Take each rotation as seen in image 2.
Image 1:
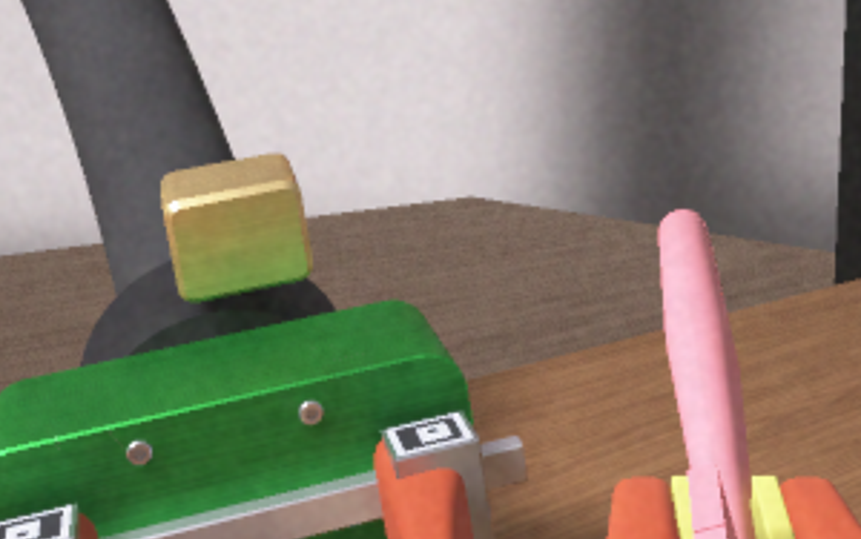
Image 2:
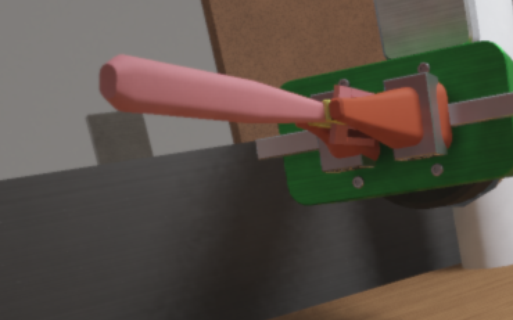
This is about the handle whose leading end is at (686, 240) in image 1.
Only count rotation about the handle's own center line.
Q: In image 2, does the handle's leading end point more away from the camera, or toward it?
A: toward
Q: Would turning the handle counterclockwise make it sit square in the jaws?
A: yes
